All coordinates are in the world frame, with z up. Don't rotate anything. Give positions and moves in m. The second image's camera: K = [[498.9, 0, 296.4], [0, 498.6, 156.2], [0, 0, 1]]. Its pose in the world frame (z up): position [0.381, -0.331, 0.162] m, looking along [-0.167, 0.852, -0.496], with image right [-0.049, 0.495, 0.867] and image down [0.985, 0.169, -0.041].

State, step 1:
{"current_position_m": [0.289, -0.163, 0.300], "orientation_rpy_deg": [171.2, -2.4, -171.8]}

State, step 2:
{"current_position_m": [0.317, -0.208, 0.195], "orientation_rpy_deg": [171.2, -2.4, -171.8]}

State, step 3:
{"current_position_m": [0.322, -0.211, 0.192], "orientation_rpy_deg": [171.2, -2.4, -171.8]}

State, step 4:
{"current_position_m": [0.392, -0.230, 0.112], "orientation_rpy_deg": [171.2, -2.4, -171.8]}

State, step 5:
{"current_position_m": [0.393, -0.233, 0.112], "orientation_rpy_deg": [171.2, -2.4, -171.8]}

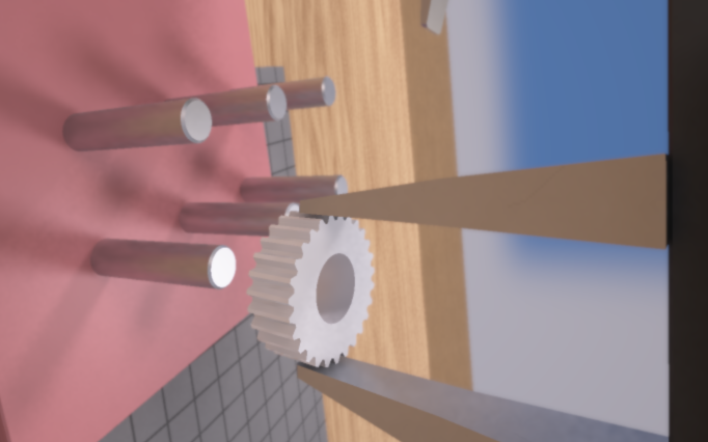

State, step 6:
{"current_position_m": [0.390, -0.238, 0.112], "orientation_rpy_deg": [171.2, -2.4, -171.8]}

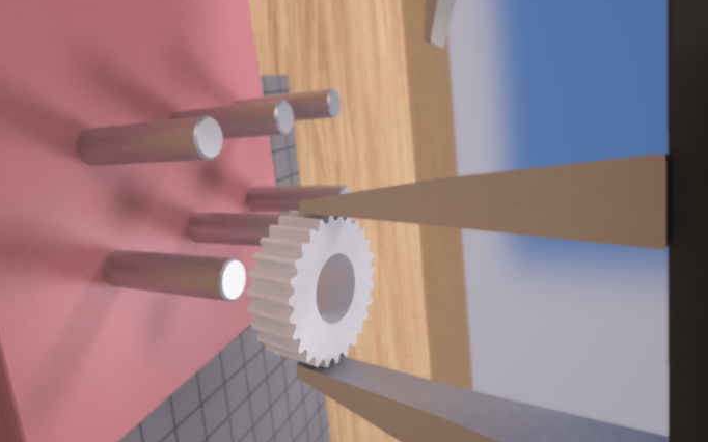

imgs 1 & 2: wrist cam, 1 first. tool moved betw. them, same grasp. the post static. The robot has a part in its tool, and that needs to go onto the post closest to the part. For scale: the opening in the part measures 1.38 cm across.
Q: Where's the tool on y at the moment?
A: -0.238 m
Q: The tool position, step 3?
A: [0.322, -0.211, 0.192]
